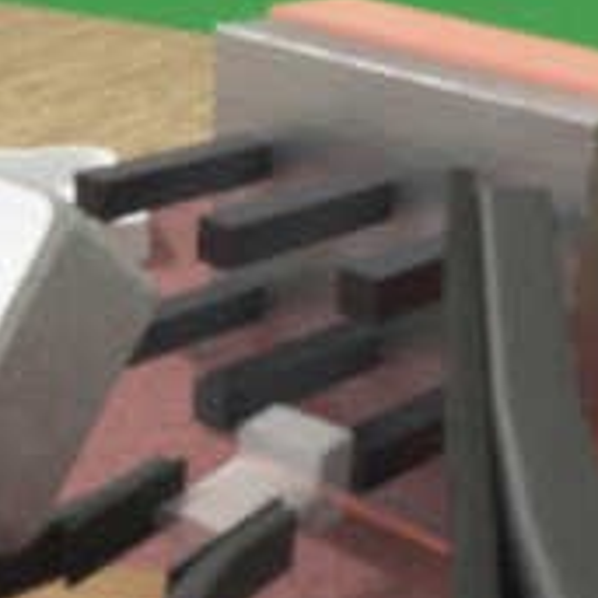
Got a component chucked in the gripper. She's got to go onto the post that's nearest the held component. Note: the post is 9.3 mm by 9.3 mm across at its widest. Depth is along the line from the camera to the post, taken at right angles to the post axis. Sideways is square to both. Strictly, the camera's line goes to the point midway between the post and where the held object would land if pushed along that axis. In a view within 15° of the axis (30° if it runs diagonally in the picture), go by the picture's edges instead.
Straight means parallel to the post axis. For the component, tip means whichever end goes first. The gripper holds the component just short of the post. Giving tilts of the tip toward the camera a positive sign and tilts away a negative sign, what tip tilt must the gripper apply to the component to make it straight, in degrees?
+6.0°
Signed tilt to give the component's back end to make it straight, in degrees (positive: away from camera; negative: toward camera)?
+6.0°
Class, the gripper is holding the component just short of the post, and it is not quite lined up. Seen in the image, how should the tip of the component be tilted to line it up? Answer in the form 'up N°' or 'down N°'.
down 5.3°
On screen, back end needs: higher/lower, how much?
Higher, 5.3°
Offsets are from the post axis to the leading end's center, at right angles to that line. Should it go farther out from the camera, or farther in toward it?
Farther out from the camera, 3.1 mm.
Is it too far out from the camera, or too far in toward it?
Too far in toward the camera, 3.1 mm.
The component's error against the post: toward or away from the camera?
Toward
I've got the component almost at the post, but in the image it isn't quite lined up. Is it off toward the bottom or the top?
top
